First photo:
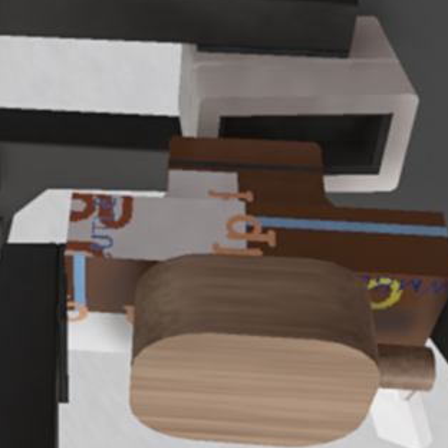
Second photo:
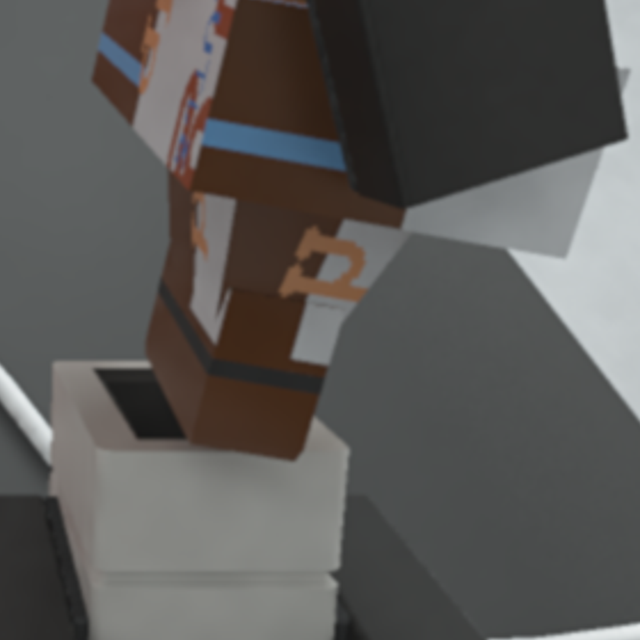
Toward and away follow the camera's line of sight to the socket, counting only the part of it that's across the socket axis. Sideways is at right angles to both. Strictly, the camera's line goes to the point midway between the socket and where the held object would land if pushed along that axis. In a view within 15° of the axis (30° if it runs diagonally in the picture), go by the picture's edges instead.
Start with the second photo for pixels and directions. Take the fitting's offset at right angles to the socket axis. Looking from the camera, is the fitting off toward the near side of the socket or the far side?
Near side
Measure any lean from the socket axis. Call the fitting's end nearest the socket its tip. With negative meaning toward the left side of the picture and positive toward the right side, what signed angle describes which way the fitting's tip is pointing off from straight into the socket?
-11°
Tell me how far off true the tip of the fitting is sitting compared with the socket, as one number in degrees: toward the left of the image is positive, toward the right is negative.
11°
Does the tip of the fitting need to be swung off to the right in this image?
Yes.
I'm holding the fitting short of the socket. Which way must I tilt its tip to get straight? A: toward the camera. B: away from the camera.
A
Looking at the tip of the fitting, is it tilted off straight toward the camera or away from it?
Away
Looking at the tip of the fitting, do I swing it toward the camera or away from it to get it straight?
Toward
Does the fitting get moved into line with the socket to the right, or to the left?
left
